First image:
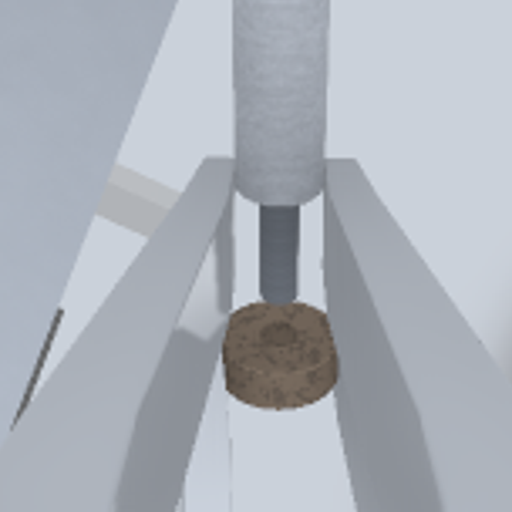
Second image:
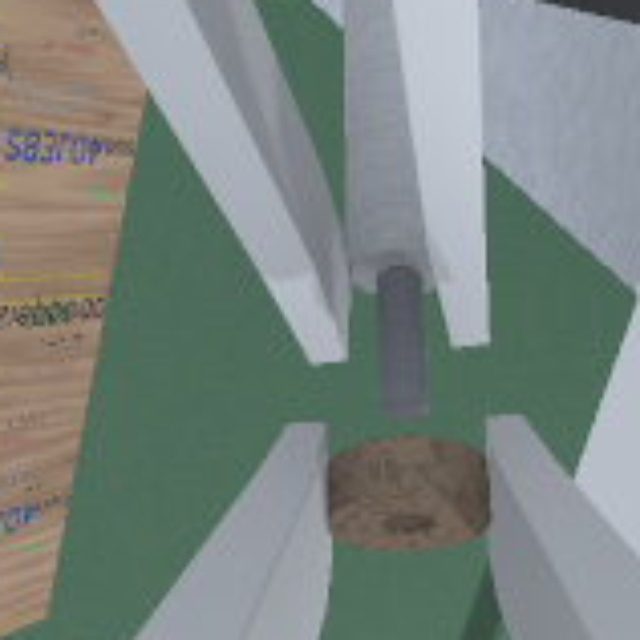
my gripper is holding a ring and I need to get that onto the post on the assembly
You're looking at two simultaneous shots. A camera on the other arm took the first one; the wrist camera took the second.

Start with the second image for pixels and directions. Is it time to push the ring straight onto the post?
Yes. It's lined up and straight, so guide it straight on.
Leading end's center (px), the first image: [278, 334]
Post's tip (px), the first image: [279, 297]
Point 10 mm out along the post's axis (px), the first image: [278, 346]
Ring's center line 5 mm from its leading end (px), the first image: [278, 358]
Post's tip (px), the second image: [404, 414]
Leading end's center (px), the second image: [406, 468]
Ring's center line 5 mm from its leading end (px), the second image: [408, 505]
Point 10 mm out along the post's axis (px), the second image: [407, 486]
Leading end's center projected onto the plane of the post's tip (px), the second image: [404, 414]
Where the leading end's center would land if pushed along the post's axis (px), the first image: [279, 297]
